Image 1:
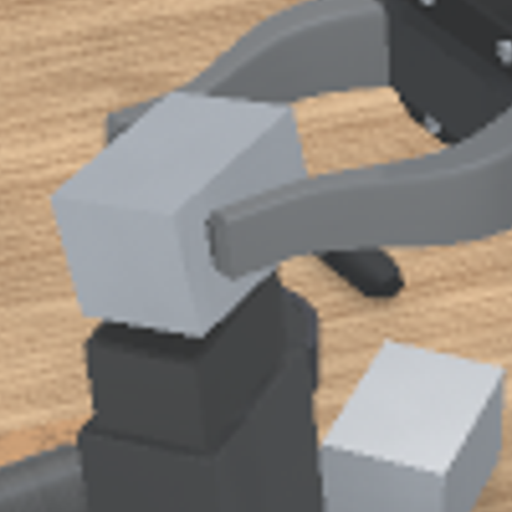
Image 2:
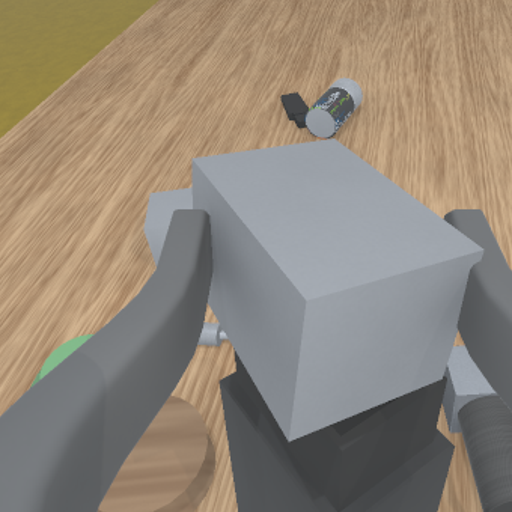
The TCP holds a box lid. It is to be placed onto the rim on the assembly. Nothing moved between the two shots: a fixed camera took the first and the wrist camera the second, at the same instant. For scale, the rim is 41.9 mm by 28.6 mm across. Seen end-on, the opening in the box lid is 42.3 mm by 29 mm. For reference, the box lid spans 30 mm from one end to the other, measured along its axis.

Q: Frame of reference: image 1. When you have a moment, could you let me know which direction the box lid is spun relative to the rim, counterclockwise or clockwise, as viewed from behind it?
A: Clockwise
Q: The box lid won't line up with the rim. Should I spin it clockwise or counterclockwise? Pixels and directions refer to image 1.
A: Spin it 7° counterclockwise.
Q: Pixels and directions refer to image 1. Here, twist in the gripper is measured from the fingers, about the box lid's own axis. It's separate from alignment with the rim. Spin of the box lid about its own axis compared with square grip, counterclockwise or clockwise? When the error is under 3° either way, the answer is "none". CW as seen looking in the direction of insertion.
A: counterclockwise
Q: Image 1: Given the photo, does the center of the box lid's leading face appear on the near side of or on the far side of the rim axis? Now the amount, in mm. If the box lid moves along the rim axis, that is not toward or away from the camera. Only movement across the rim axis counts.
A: 4 mm to the near side
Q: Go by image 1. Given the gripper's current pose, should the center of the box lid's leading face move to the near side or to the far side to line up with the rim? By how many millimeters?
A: 4 mm to the far side
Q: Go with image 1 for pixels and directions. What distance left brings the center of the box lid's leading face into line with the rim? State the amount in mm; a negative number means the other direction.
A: +5
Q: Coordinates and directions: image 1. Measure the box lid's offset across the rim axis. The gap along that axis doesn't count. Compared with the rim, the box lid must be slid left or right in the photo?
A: Left
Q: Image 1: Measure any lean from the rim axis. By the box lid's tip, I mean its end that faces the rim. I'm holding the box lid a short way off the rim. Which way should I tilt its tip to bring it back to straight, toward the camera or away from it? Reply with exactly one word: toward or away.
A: away
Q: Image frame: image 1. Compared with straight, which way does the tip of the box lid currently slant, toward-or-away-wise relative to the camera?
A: Toward the camera
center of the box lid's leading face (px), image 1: (200, 272)
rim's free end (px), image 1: (181, 303)
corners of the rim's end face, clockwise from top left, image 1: (168, 244), (278, 265), (195, 366), (82, 343)
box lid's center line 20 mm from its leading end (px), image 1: (181, 193)
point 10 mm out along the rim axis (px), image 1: (176, 266)
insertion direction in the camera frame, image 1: [0.12, 0.72, 0.68]
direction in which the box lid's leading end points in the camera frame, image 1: [0.22, 0.75, 0.62]
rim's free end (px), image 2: (332, 347)
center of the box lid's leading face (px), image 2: (307, 325)
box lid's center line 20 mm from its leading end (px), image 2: (317, 247)
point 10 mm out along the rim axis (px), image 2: (333, 315)
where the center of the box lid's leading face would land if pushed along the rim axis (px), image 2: (307, 358)
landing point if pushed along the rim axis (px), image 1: (205, 310)
